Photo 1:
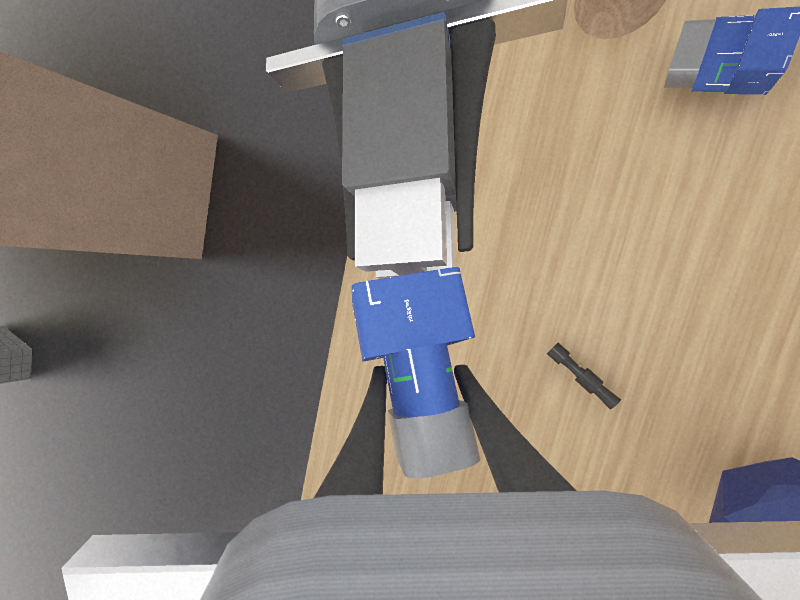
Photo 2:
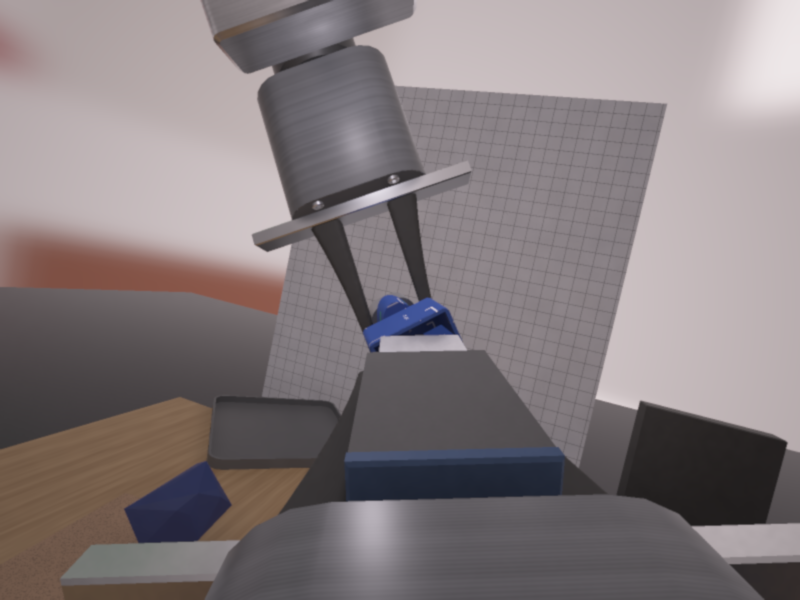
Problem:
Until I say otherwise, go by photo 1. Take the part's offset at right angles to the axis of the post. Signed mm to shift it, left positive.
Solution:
-2.7 mm
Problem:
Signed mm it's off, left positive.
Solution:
2.7 mm
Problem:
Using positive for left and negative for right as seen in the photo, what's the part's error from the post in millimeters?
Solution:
+2.7 mm
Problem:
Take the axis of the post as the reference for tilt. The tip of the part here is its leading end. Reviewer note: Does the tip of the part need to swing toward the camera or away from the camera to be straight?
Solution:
The tip needs to swing 2° toward the camera.
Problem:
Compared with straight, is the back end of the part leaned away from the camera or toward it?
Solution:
Toward the camera
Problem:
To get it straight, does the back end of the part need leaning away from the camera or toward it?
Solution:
Away from the camera
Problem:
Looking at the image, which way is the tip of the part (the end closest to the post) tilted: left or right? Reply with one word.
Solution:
left
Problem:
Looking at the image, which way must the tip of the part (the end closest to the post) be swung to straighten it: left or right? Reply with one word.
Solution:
right
